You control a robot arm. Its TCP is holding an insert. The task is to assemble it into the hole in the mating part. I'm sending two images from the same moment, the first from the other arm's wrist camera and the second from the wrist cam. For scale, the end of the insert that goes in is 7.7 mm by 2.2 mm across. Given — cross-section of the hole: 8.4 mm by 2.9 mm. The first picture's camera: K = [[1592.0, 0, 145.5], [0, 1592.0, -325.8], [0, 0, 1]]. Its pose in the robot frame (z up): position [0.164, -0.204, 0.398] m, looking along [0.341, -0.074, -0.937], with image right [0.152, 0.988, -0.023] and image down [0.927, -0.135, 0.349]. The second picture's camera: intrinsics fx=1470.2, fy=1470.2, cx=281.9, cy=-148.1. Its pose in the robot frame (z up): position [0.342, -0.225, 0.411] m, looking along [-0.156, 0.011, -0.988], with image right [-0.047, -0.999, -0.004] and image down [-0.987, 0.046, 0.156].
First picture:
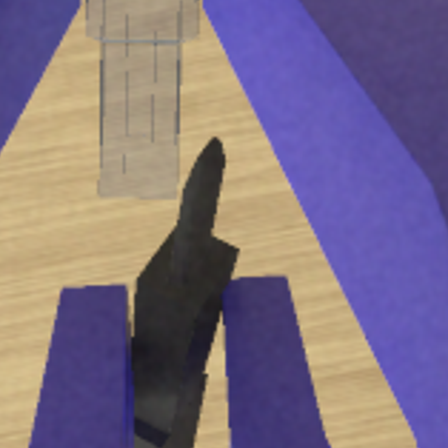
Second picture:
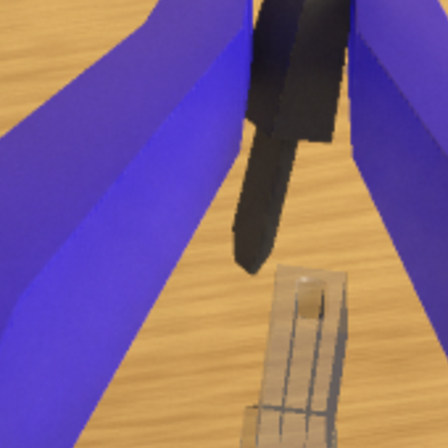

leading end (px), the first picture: [209, 149]
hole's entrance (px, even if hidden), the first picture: [138, 159]
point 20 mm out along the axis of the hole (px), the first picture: [135, 317]
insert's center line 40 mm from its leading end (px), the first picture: [162, 409]
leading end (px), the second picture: [245, 267]
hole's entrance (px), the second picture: [311, 297]
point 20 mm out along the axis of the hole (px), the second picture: [334, 128]
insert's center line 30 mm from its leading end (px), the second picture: [306, 9]
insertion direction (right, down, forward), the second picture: [-0.12, 0.97, 0.20]
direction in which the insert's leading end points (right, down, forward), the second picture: [-0.23, 0.97, 0.07]
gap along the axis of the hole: 0.8 mm
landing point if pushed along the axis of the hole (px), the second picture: [244, 274]
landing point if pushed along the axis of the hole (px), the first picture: [209, 142]
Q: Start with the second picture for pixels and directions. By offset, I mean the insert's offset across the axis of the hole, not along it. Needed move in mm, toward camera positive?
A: 3.1 mm
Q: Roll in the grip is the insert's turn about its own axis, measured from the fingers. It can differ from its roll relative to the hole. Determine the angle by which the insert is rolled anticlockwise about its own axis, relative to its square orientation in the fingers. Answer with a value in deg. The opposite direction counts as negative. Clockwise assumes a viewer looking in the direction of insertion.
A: 28.3
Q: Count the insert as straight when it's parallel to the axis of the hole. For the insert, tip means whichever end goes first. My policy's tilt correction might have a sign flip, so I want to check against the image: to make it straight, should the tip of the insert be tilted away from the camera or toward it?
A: The tip should be tilted away from the camera.
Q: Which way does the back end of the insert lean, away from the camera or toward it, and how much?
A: Away from the camera, 8.0 degrees.
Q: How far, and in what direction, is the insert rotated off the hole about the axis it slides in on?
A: 27.2 degrees counterclockwise
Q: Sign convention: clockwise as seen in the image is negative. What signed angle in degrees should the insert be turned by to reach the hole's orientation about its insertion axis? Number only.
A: -27.2
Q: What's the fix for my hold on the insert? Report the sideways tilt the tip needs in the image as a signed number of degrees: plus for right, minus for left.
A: 5.7°
